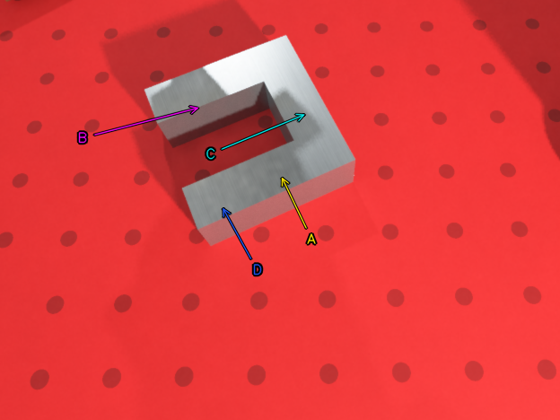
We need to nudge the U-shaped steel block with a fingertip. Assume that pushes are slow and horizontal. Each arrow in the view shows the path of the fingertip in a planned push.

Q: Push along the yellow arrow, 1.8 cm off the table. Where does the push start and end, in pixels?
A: From (306, 228) to (282, 178)

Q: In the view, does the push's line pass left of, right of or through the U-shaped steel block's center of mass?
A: Through it

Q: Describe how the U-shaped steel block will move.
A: It slides along with almost no turn.
